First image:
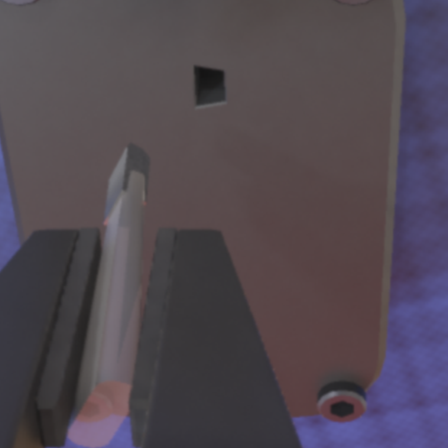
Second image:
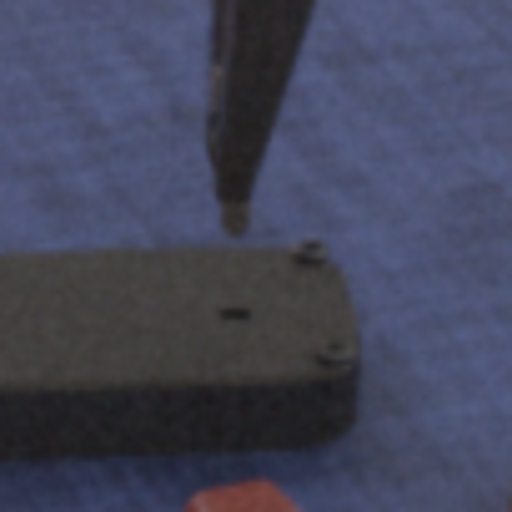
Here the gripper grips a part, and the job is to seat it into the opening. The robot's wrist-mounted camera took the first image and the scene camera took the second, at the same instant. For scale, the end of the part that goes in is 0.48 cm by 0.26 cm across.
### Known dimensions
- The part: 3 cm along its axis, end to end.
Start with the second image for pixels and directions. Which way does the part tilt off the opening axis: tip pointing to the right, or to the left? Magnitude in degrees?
0 deg

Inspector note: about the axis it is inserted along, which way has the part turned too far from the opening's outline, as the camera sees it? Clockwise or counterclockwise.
clockwise

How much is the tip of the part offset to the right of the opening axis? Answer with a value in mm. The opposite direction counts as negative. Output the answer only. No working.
-0.6

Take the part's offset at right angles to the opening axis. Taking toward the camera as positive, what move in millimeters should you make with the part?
6.8 mm

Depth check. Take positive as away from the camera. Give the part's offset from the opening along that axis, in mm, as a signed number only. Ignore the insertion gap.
+6.8
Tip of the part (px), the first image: (132, 153)
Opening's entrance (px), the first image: (209, 87)
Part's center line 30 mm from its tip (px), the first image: (103, 410)
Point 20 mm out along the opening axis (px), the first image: (195, 222)
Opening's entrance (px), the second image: (236, 313)
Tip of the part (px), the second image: (234, 236)
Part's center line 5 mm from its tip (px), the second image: (235, 210)
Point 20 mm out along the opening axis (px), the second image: (238, 207)
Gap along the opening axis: 10.6 mm
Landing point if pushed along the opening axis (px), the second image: (233, 292)
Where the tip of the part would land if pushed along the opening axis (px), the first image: (144, 85)

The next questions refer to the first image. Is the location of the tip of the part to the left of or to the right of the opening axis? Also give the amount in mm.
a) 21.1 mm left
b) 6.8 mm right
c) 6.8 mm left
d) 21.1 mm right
c

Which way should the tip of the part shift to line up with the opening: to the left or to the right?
Right
